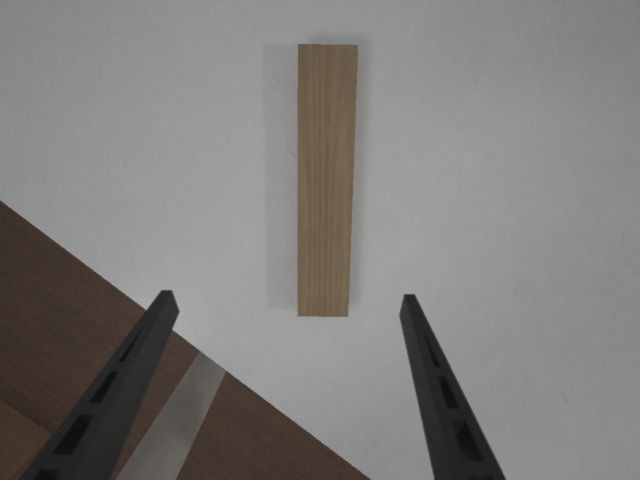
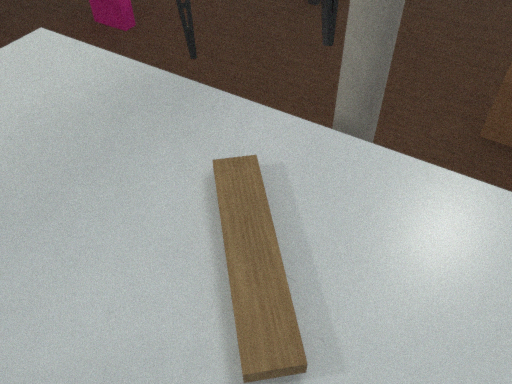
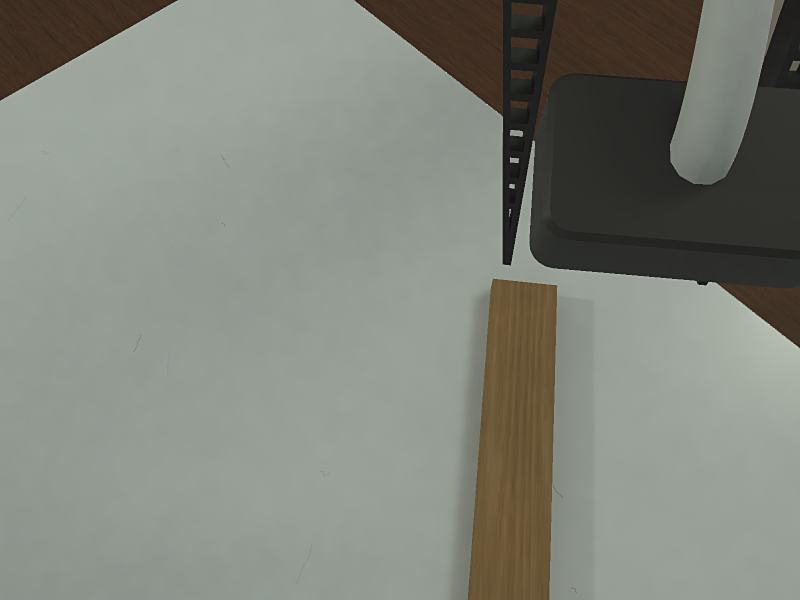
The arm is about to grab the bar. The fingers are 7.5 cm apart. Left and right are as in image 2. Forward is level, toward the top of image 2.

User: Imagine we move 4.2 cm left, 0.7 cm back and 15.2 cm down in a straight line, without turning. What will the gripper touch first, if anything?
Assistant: The bar
